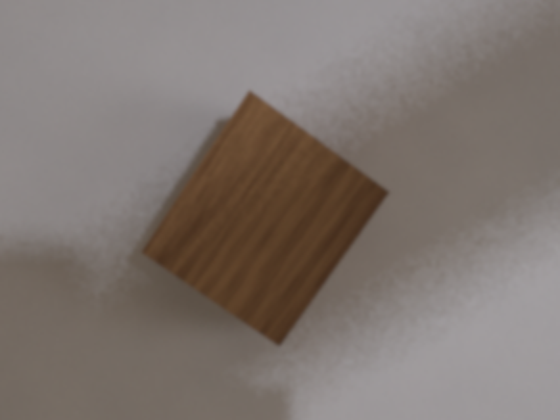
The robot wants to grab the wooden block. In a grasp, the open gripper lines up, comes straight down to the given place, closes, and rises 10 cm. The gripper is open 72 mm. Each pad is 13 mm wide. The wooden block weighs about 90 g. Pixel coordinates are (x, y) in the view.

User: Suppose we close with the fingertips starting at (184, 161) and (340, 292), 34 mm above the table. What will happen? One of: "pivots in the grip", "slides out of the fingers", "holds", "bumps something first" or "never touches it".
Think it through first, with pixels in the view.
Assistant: Way in: clear.
The fingers overlap it by 5 mm from their tips.
Width at the pads: 59 mm
Once gripped, the pads press on it about 5° from head-on.
Weight: about 90 g
Center of mass: (263, 223), 2 mm horizontally from the middle of where it's gripped
The pads can hold that.
Answer: holds
